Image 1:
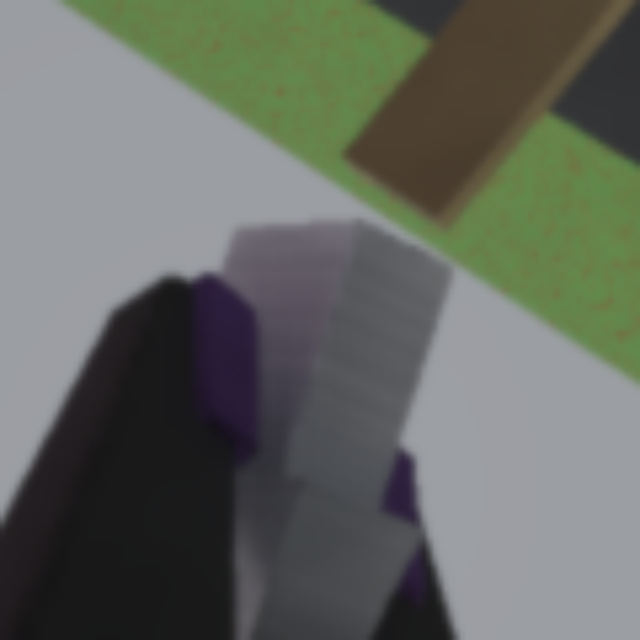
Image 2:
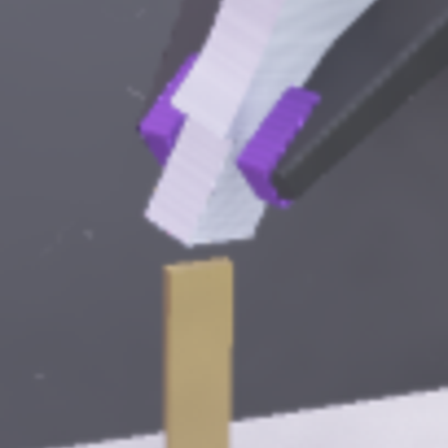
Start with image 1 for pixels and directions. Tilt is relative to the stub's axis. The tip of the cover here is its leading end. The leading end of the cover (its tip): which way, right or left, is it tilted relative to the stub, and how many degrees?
Left, 21°

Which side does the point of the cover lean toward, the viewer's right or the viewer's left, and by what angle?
The viewer's left, 21°

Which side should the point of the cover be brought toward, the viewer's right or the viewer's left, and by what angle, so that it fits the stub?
The viewer's right, 21°

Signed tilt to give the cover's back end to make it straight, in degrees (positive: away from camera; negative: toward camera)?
+6°

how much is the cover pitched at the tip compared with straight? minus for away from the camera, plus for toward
-6°
